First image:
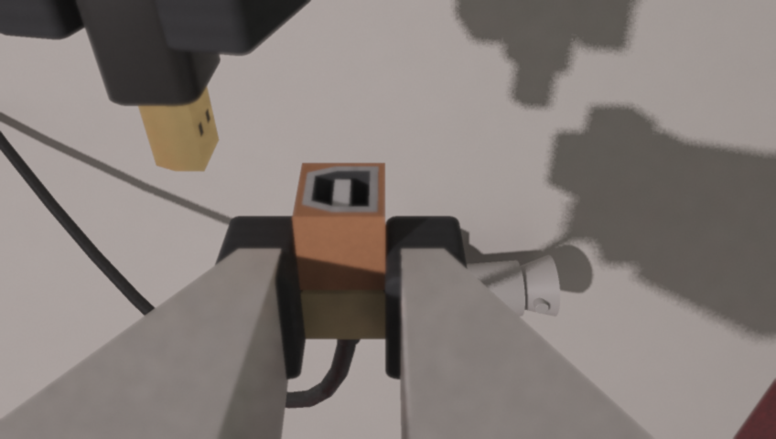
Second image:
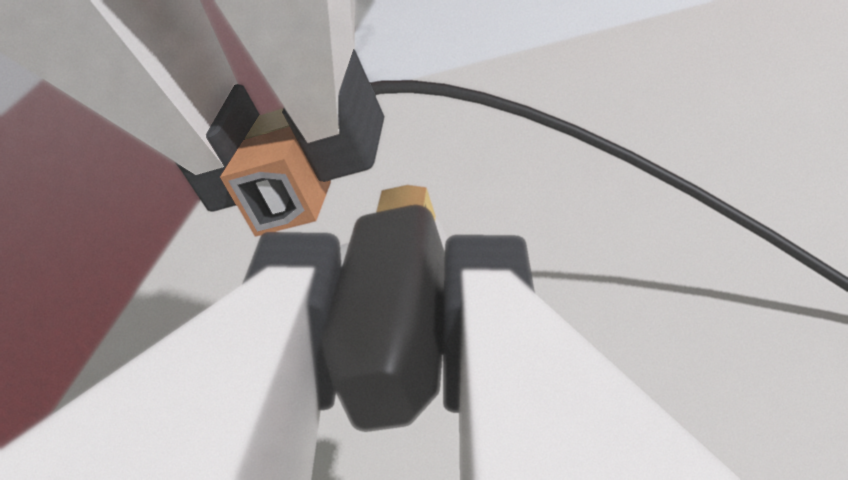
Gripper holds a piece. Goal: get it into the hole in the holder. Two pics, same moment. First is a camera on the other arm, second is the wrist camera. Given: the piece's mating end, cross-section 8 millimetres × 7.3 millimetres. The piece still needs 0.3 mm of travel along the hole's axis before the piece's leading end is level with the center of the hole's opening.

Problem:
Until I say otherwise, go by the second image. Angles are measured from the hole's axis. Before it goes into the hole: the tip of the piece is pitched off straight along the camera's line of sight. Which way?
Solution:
Away from the lens
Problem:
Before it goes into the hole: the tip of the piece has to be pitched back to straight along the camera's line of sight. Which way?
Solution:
Toward the lens
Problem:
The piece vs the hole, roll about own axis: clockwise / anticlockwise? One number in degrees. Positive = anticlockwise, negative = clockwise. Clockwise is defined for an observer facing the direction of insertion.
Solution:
-3
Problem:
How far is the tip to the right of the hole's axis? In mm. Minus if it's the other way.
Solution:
22
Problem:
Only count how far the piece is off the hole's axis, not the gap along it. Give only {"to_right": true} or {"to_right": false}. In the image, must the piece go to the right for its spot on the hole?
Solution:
{"to_right": false}
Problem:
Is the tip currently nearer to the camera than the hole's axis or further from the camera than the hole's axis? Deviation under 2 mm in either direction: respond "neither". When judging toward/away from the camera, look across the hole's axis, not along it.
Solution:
Nearer
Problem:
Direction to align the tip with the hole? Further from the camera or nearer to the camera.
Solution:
Further
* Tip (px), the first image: (187, 156)
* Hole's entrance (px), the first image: (341, 188)
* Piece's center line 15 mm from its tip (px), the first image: (162, 60)
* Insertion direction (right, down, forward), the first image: [0.00, 0.79, 0.61]
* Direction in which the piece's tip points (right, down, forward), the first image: [0.03, 0.77, 0.63]
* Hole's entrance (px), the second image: (268, 199)
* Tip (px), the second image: (410, 205)
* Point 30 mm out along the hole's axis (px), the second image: (208, 320)
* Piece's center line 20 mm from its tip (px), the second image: (397, 278)
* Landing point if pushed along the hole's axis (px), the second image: (410, 204)
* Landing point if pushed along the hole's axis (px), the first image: (188, 158)
